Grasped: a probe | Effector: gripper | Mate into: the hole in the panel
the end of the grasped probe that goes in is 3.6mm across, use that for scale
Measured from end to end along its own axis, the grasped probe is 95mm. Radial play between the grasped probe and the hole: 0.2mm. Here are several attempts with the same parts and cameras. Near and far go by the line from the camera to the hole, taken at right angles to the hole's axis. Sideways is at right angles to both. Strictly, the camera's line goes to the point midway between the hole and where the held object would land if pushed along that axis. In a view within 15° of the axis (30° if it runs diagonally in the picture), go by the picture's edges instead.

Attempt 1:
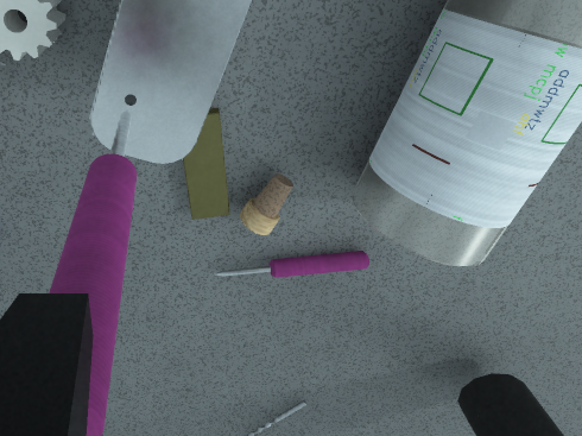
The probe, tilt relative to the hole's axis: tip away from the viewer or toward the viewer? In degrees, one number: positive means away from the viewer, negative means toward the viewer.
-1
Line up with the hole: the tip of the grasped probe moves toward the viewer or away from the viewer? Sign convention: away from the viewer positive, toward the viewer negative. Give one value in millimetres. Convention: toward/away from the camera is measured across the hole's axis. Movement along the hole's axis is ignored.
+2.0
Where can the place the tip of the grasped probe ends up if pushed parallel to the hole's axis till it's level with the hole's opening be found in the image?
(130, 94)

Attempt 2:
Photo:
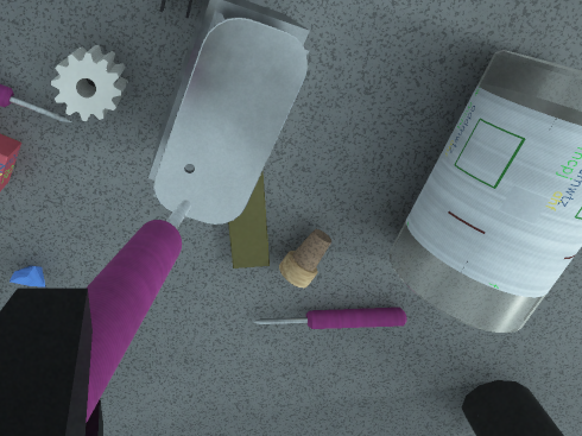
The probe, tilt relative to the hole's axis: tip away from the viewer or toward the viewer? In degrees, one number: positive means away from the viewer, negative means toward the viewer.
+14
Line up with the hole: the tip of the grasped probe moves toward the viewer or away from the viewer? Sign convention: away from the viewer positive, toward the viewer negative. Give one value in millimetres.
+2.9
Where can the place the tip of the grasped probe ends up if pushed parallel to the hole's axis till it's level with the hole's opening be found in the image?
(190, 161)

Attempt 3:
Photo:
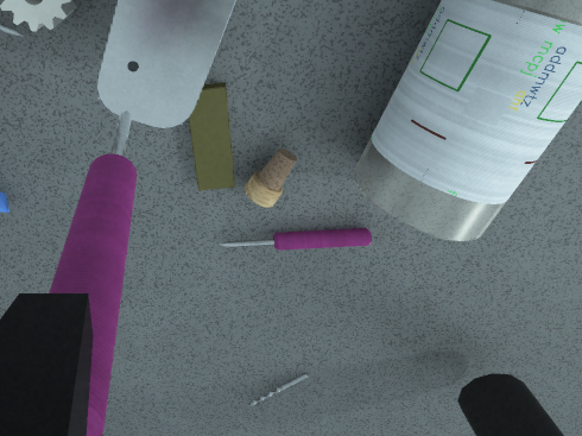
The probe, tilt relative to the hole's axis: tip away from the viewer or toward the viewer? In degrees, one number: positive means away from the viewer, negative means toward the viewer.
+2
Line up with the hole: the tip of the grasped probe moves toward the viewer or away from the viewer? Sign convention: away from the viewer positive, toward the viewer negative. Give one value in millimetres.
-3.1
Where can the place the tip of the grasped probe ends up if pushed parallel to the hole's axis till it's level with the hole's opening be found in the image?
(138, 76)

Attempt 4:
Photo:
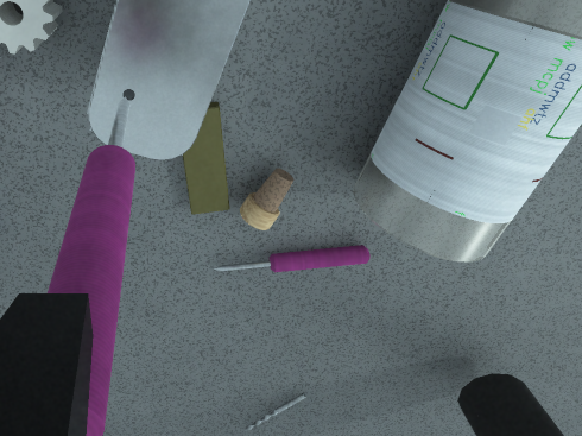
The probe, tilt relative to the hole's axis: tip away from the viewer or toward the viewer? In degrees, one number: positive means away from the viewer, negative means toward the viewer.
-3
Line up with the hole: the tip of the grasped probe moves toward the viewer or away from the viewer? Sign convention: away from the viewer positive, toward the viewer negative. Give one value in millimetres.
+3.7
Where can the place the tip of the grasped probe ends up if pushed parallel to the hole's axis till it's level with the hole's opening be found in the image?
(127, 84)

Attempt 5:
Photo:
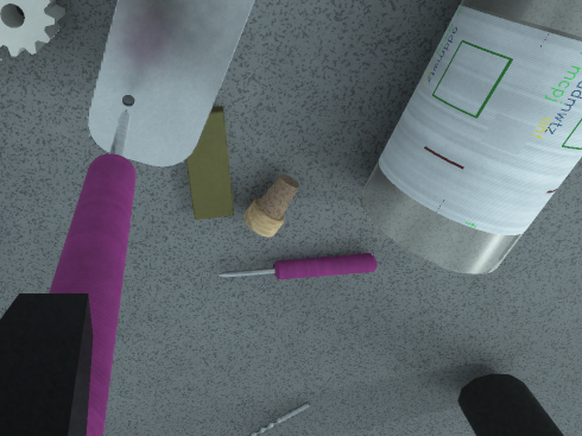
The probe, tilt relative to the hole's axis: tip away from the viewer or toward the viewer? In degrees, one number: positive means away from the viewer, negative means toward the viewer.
0
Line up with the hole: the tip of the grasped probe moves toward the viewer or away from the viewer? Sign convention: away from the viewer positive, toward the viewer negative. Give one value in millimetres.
0.0
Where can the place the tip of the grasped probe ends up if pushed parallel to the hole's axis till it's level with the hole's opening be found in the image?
(128, 100)

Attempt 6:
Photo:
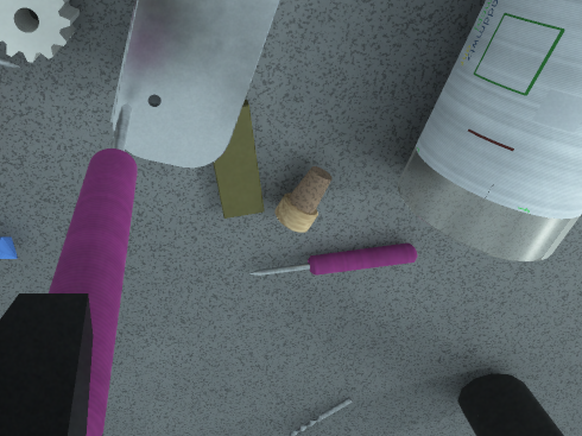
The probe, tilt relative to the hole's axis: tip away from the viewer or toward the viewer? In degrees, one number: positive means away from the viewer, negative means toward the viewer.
-1
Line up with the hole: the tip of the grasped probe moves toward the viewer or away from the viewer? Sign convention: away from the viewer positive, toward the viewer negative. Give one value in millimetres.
-1.7
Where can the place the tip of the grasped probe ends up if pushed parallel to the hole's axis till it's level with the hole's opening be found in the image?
(128, 101)

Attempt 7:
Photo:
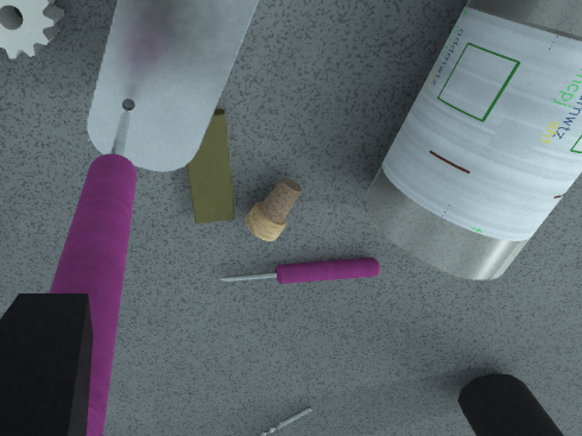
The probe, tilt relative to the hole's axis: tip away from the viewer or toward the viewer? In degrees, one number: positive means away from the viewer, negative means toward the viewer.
0
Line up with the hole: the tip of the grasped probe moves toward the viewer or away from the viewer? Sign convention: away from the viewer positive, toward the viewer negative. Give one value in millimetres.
0.0
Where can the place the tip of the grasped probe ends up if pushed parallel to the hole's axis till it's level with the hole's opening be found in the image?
(128, 104)

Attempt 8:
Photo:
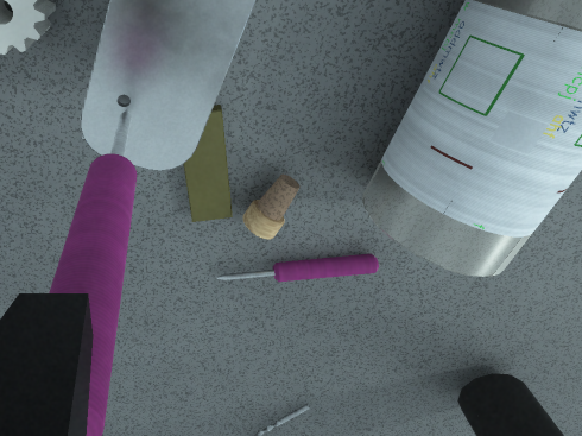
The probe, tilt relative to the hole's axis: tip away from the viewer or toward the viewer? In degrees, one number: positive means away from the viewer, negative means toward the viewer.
0
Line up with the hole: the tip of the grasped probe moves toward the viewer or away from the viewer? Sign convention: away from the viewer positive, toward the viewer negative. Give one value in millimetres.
-2.8
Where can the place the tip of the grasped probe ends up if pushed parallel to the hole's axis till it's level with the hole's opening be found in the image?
(127, 110)
